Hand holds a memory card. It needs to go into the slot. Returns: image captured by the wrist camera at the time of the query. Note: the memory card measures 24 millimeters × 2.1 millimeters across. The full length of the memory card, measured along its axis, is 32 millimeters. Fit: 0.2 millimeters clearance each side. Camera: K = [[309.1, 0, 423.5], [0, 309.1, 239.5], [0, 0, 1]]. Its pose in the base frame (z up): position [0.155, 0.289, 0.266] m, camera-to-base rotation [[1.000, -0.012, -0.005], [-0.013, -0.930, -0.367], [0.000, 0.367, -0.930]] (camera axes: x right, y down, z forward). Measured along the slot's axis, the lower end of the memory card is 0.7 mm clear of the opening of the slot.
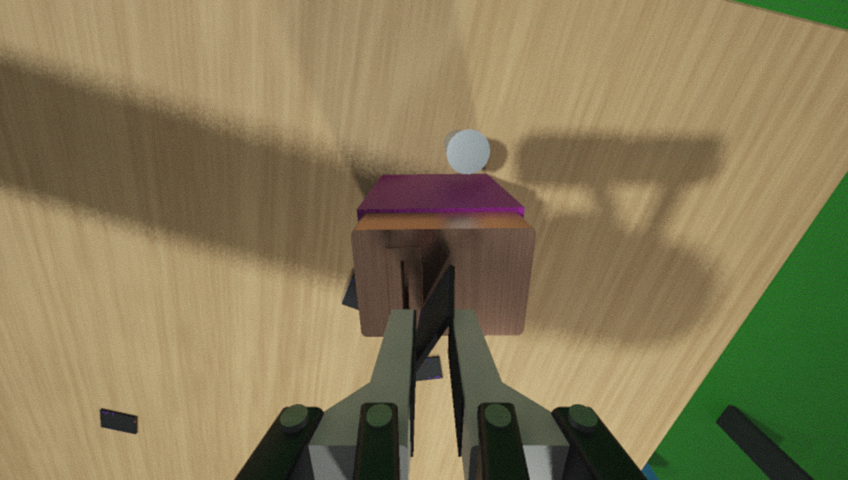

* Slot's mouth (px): [405, 289]
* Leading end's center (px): [436, 289]
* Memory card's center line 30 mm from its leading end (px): [431, 341]
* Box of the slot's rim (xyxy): [401, 261, 409, 316]
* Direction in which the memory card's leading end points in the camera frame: [0.10, -0.36, 0.93]
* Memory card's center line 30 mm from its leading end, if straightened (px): [441, 342]
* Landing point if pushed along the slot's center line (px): [436, 288]

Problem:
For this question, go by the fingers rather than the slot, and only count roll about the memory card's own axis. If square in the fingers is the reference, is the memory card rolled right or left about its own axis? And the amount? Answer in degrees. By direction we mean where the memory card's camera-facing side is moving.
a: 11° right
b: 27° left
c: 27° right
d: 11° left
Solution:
c

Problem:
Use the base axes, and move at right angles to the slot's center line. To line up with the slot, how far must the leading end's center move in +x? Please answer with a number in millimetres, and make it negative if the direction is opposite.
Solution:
-12

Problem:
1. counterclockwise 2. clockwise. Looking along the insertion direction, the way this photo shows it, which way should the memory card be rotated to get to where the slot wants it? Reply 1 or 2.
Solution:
1

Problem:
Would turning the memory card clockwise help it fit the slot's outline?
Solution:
No.

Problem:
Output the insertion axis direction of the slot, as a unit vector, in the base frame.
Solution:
[0.00, 0.00, -1.00]

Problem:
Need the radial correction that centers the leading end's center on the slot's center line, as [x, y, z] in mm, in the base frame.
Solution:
[-12.1, -0.4, 0.0]

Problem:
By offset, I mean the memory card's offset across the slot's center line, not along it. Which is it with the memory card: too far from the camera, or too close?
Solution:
Too close to the camera, 1 mm.

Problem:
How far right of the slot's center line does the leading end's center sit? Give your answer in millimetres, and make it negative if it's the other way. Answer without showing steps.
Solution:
12
